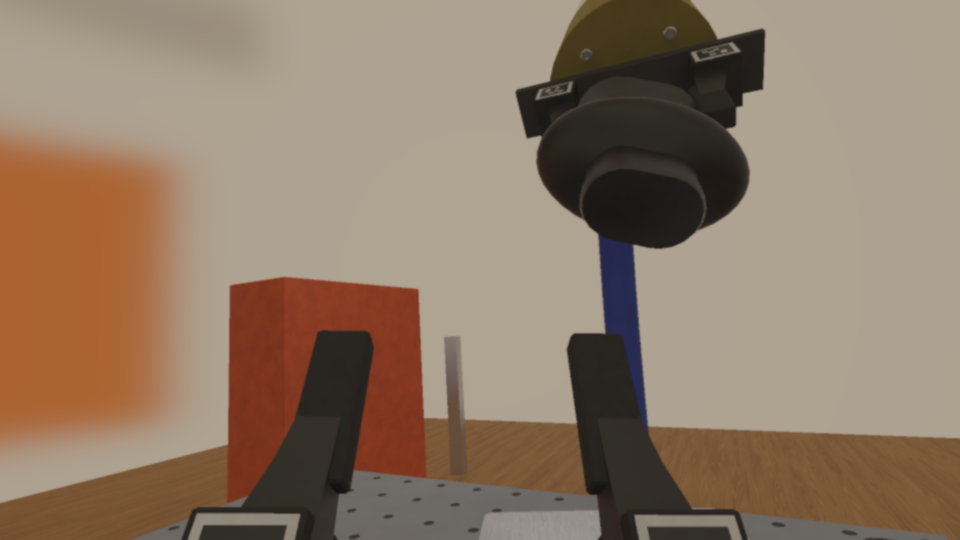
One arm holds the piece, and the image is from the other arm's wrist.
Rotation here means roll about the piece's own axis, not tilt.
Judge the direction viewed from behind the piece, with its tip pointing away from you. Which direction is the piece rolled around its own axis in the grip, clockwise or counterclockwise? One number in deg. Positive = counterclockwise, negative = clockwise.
23
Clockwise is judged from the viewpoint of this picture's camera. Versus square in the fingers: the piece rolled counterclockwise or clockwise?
clockwise
